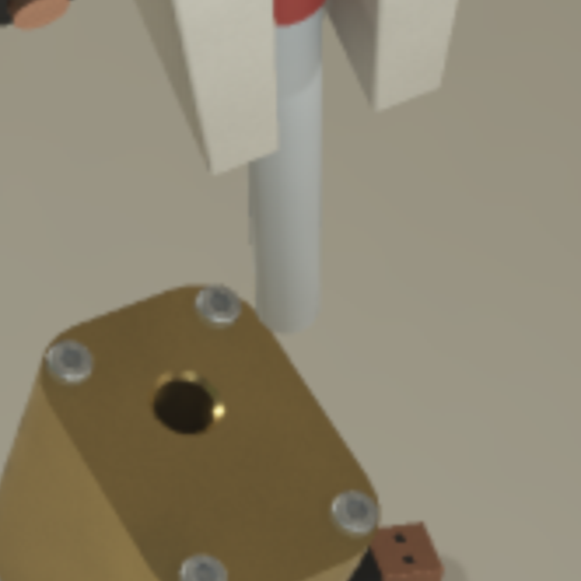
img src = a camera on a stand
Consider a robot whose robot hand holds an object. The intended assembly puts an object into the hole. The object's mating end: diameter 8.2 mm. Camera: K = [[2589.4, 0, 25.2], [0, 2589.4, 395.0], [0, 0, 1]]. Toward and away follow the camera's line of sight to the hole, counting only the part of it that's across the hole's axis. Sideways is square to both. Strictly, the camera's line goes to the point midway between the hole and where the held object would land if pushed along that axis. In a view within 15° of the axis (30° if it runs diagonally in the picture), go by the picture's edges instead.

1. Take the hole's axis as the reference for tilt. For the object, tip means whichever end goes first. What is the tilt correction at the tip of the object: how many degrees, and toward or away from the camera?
20° toward the camera

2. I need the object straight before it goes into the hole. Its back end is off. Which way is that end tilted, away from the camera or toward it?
Toward the camera.

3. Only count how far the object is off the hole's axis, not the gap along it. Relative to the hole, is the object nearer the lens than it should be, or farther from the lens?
Nearer

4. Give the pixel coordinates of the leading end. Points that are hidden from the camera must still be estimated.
(287, 305)

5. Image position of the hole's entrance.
(185, 403)

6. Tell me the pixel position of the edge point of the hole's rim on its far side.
(196, 379)

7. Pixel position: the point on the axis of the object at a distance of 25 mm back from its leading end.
(285, 234)

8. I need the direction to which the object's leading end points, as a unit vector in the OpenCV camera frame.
[0.11, 0.30, 0.95]

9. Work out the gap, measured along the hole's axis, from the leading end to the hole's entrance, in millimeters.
33 mm

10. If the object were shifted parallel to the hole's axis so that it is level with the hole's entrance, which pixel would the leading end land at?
(223, 440)
